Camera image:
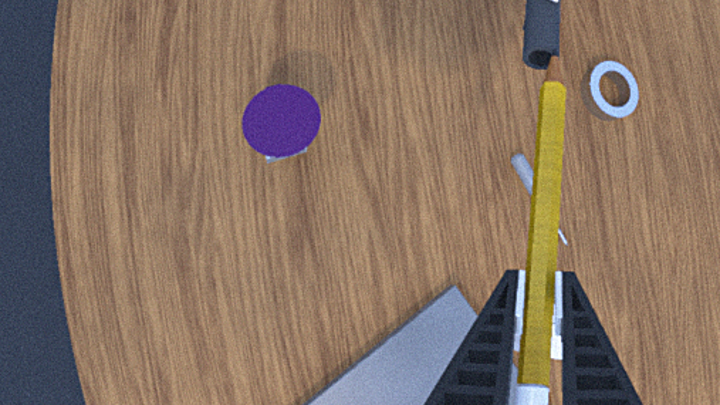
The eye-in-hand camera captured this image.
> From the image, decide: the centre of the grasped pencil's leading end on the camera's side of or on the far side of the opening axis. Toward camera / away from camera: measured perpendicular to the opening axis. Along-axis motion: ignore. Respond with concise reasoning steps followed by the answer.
Leading end at [555, 48], opening at [540, 58]
Gap along the axis ≈ 0.2 mm
Pushed straight in, it lands at [555, 48]
Its miss has a component of 10.5 px towards the camera
Scale that way ≈ 1.65 px/mm
Offset = 10.5 / 1.65 = 6.4 mm
So: camera's side
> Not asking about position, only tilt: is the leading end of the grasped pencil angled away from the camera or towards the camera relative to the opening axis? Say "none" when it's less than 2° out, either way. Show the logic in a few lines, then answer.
If it were straight, the grasped pencil would be seen about 49° from end-on
It's seen about 50° from end-on
Its rear end leans 50 - 49 = 1° away from the camera, so its leading end points towards the camera
So: none
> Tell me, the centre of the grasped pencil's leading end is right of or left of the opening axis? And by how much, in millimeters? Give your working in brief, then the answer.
Leading end at [555, 48], opening at [540, 58]
Gap along the axis ≈ 0.2 mm
Pushed straight in, it lands at [555, 48]
Its miss has a component of 14.2 px right
Scale that way ≈ 2.59 px/mm
Offset = 14.2 / 2.59 = 5.5 mm
So: 5.5 mm right
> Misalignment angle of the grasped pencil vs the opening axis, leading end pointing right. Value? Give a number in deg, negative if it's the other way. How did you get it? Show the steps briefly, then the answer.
Leading end at [555, 48]
50 mm back along its center line: [548, 163]
If it were straight, that would be at [553, 162]
The difference has a component of 5.0 px left
At about 2.99 px/mm, that's 5.0 / 2.99 = 1.7 mm
Its rear end leans asin(1.7 / 50) = 2° that way, so its leading end points right
So: 2
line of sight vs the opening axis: 50°
